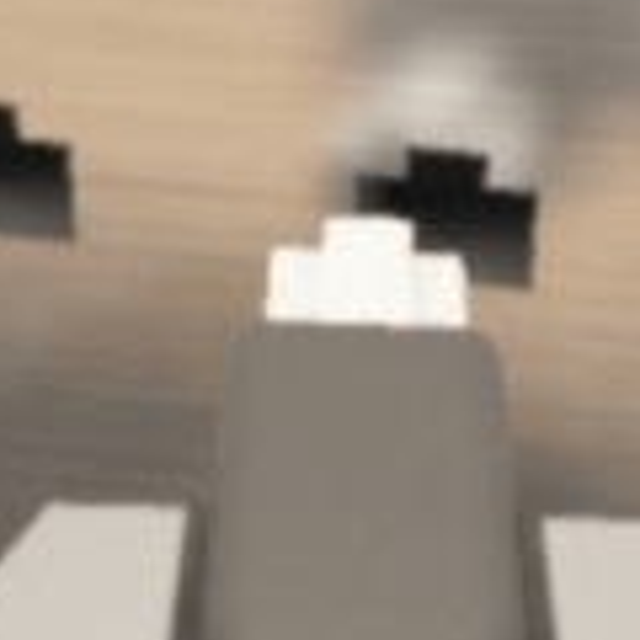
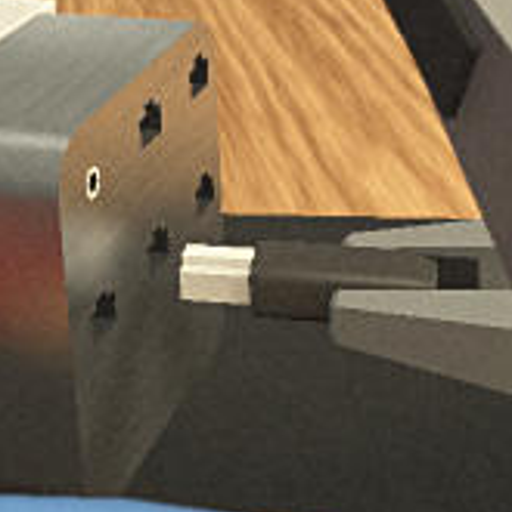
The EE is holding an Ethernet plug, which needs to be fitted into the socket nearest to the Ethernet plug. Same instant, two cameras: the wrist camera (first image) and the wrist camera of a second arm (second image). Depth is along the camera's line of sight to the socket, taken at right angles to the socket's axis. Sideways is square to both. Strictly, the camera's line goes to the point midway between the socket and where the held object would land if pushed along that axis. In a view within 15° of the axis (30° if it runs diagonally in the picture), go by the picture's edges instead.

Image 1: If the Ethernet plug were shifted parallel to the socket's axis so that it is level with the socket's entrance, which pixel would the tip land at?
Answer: (383, 253)
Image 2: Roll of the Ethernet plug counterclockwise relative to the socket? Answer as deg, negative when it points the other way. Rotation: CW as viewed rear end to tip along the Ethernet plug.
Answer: 0
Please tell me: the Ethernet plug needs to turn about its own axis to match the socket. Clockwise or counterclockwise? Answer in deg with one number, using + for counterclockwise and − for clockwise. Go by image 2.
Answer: 0
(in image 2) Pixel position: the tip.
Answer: (185, 272)
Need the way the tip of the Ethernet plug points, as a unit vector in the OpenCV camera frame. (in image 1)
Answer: [-0.08, -0.62, 0.78]
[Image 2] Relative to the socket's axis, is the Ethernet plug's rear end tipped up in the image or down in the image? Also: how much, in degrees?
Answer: up, 4°
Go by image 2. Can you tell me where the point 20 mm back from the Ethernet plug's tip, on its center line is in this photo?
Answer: (278, 279)
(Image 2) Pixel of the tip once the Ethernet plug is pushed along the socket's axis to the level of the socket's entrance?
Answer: (152, 267)
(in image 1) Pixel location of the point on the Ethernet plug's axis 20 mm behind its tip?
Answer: (365, 453)
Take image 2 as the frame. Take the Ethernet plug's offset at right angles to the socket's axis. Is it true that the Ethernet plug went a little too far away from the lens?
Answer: No
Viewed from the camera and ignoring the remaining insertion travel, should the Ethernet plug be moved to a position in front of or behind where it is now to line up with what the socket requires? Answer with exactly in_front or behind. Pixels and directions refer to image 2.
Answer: behind
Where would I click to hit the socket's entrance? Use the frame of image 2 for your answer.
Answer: (158, 251)
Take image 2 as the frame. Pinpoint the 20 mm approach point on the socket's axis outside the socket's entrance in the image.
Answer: (246, 264)
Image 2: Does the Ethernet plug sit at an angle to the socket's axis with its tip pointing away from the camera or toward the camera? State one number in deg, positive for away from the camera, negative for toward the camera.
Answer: -7
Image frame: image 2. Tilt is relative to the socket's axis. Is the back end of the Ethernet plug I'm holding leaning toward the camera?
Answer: No.
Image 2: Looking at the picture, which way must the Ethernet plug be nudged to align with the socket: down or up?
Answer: Up
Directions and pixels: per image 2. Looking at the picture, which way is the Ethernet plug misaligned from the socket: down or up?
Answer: Down
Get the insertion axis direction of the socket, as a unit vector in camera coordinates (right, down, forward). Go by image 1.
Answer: [0.07, -0.61, 0.79]
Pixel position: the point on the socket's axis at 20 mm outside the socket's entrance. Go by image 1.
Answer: (402, 368)
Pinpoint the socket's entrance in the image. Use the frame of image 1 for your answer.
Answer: (445, 232)
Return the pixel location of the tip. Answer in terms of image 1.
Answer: (366, 301)
